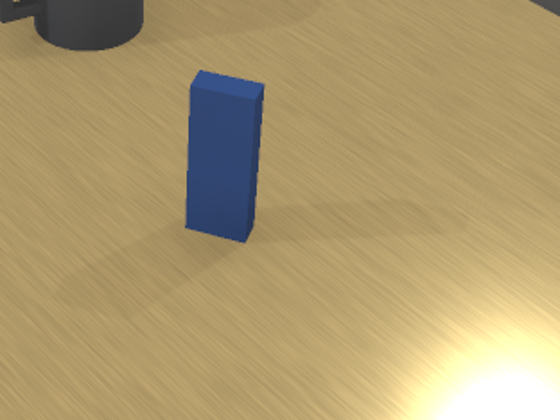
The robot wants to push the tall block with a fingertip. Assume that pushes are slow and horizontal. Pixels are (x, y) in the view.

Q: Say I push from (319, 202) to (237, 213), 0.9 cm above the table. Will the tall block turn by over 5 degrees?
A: Yes
